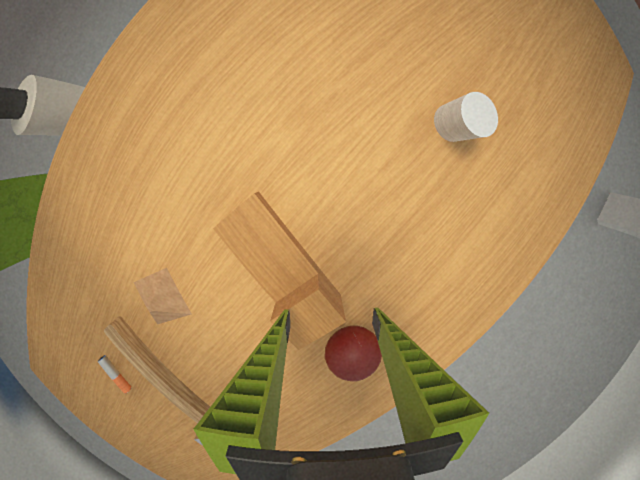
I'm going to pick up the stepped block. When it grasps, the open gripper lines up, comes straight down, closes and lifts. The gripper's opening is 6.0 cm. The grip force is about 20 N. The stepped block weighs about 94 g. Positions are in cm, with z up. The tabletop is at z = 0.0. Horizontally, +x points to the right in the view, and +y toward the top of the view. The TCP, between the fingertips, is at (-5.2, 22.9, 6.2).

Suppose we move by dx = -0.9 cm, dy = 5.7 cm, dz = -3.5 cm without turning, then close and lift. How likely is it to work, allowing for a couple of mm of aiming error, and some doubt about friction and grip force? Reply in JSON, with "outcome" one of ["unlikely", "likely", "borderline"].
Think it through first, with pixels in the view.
Open fingertips: (280, 229) and (357, 228)
Their height above the table: 2.7 cm
Way in: clear.
Between the pads: nothing. They close 0.9 cm short of it.
Answer: {"outcome": "unlikely"}

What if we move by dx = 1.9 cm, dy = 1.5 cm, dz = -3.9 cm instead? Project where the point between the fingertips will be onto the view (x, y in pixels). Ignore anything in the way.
(351, 277)

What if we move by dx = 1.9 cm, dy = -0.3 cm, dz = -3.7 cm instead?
(351, 297)
